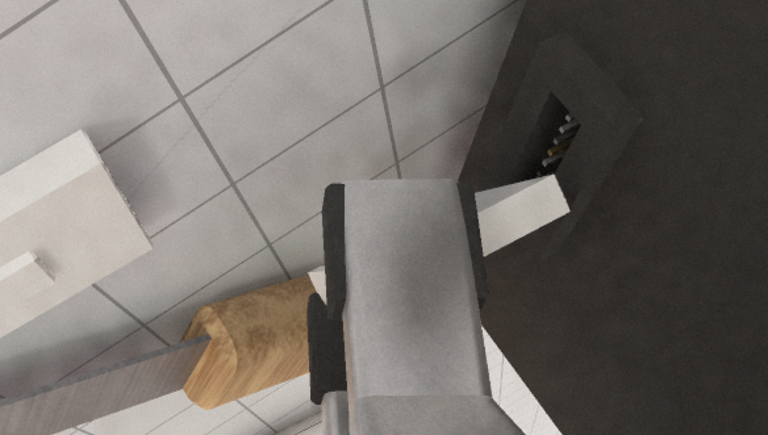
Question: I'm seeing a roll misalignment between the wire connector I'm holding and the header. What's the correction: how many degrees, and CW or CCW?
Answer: 28° CCW
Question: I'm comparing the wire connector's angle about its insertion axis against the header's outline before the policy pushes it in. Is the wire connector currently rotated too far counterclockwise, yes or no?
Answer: No.
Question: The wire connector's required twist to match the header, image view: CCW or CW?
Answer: CCW
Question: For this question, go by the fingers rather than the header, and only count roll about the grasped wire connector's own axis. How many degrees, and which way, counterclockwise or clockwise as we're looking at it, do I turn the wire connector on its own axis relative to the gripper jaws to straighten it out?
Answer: 28 degrees counterclockwise
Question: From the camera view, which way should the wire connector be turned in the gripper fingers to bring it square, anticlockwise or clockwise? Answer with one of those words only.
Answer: anticlockwise
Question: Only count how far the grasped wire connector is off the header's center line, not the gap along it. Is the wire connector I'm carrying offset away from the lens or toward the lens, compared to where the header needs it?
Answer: It's offset away from the lens.
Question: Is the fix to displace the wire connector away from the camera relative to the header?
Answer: No
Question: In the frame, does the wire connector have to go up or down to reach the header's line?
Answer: It has to go up in the frame.
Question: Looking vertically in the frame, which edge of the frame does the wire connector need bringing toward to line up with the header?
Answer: The top edge
